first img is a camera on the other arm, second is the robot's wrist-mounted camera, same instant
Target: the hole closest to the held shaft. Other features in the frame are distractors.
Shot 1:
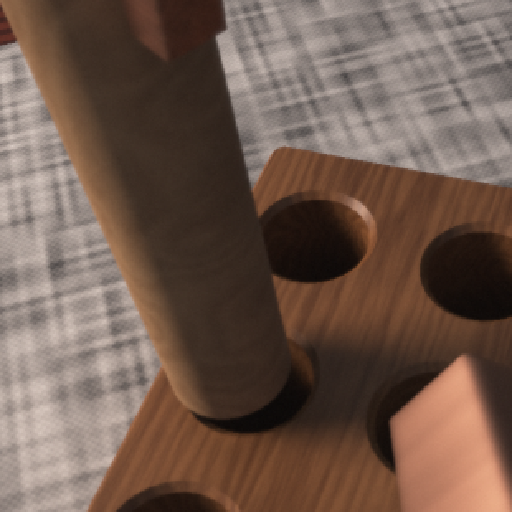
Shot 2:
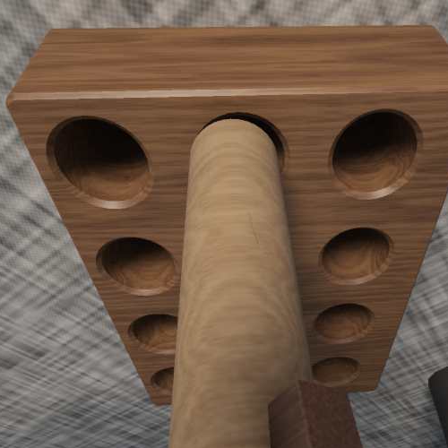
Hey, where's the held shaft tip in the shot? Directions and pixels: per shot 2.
(234, 163)
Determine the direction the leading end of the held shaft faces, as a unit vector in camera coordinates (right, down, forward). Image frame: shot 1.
[0.07, 0.57, 0.82]
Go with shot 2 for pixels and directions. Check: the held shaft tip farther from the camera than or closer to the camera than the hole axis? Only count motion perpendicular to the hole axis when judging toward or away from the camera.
Closer
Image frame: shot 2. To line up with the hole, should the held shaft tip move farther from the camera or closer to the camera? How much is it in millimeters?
Farther, 3.3 mm
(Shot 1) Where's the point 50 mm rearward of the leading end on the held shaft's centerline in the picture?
(183, 225)
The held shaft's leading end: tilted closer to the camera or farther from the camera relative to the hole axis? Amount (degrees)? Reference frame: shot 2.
Farther, 2°
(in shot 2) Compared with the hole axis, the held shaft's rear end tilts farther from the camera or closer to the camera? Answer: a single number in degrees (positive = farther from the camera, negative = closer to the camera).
-2
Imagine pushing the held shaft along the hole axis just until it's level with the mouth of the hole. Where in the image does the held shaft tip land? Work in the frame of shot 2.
(234, 153)
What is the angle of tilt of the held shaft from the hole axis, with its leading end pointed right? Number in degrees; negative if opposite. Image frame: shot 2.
-1
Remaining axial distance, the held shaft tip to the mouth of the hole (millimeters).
6.3 mm
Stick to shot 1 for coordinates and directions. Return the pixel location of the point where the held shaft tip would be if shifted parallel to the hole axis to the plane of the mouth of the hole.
(234, 380)
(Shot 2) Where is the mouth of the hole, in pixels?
(241, 162)
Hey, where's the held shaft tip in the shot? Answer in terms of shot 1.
(230, 366)
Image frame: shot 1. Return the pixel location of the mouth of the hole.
(251, 375)
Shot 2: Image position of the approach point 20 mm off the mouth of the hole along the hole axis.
(243, 195)
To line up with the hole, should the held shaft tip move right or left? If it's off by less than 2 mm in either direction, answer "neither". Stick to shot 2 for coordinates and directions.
Right
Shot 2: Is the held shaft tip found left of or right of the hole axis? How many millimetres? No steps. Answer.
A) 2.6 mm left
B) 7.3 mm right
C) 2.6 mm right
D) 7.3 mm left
A
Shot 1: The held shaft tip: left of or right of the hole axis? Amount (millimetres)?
Left, 4.2 mm
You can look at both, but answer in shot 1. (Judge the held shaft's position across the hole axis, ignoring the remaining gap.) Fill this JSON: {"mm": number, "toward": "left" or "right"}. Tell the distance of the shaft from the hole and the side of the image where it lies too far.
{"mm": 4.2, "toward": "left"}
